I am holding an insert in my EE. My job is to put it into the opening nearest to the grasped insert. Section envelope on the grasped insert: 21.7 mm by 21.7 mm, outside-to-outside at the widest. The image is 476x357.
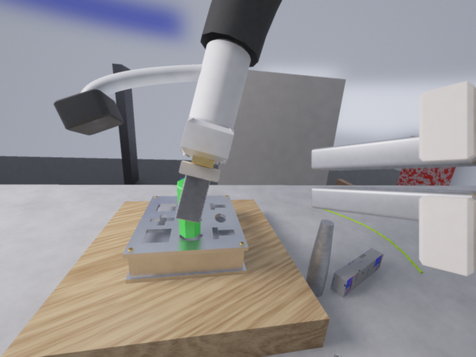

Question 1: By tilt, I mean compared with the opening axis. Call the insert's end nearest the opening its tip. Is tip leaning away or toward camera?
away

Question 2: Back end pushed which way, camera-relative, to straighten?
Away from the camera.
